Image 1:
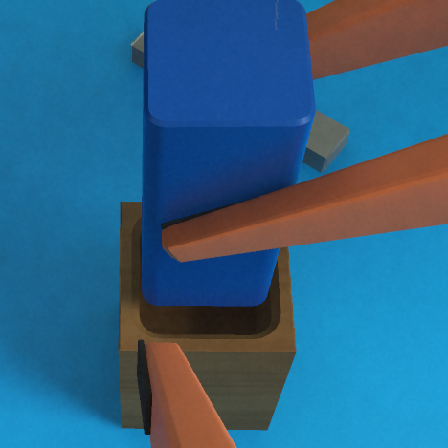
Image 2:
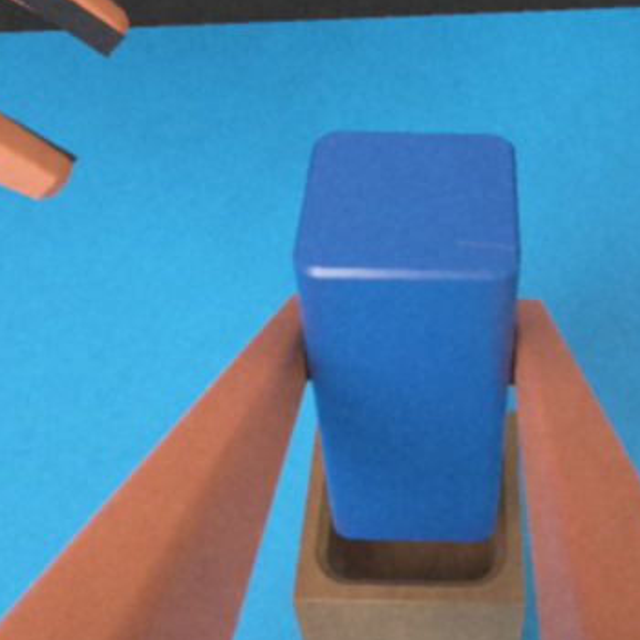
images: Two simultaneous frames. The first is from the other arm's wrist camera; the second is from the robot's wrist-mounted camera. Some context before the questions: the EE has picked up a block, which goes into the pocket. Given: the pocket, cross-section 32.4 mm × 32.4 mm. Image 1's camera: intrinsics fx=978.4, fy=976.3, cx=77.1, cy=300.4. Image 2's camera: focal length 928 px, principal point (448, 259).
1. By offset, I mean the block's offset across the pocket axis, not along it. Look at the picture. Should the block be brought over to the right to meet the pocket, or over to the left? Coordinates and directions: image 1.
right

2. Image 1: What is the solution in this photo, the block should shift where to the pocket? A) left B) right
B

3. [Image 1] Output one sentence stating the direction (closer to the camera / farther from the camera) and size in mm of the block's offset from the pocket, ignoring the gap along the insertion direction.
The block is 0.7 mm farther from the camera.

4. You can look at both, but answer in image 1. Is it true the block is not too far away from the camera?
No
